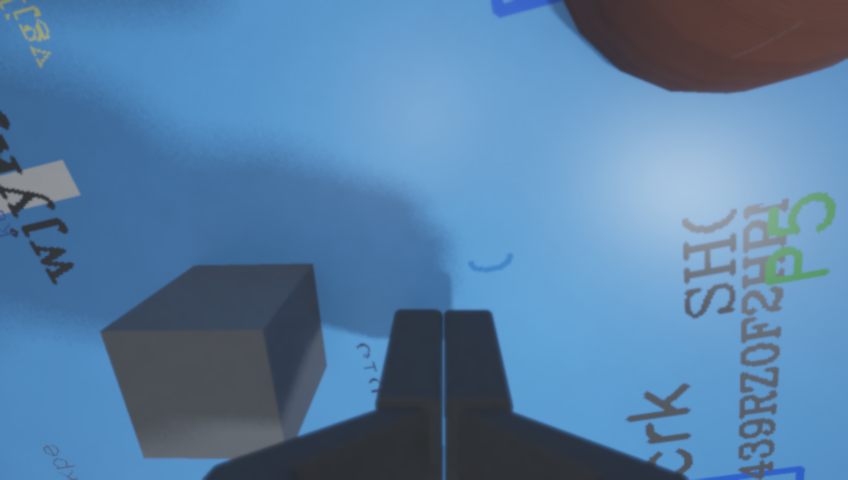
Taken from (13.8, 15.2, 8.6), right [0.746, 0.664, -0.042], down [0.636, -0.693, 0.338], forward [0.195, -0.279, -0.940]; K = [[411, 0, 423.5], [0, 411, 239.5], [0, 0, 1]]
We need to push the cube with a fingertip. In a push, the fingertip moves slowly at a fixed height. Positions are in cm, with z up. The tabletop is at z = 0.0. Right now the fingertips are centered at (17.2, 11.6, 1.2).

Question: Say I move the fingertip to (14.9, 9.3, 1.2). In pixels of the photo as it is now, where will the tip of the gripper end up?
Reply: (291, 346)

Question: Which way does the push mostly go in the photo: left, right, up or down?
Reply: left

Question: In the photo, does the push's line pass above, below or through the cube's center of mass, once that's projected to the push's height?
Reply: Through it

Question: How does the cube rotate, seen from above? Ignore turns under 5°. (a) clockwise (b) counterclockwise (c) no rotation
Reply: c
